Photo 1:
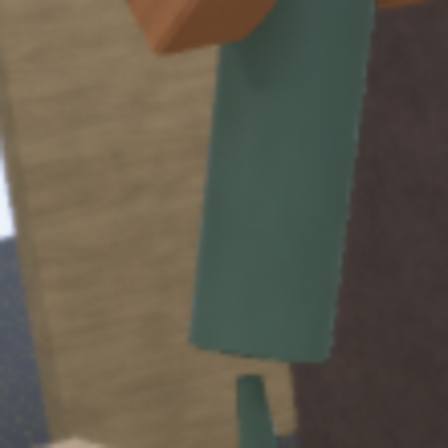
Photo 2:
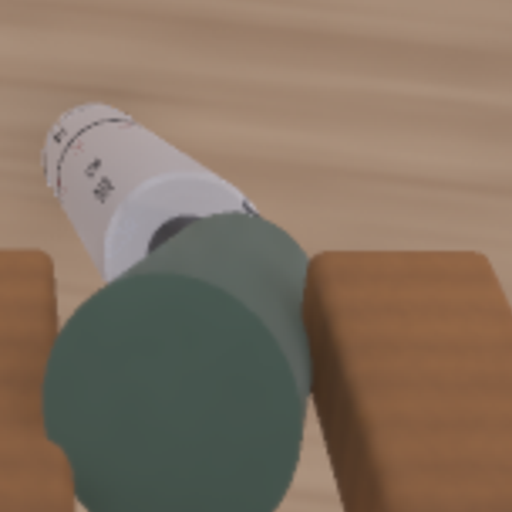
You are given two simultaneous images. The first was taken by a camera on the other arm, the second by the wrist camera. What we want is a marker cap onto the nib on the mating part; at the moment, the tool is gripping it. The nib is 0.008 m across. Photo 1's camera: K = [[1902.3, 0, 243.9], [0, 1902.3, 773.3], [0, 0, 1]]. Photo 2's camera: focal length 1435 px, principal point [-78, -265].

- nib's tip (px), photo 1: [248, 377]
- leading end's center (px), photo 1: [258, 351]
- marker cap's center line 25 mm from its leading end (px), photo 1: [293, 51]
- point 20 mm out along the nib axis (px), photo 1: [218, 145]
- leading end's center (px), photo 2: [238, 297]
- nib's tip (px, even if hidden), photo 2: [236, 310]
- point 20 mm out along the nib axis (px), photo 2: [296, 375]
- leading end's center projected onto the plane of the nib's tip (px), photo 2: [232, 291]
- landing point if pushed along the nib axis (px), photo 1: [261, 378]

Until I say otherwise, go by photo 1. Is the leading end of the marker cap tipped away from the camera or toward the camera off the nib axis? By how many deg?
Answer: toward, 7°

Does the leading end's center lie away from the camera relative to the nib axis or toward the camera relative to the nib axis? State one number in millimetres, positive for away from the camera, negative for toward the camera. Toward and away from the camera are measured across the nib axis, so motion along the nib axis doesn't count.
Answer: -0.9

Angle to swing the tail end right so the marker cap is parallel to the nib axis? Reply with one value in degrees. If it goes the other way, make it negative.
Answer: -14
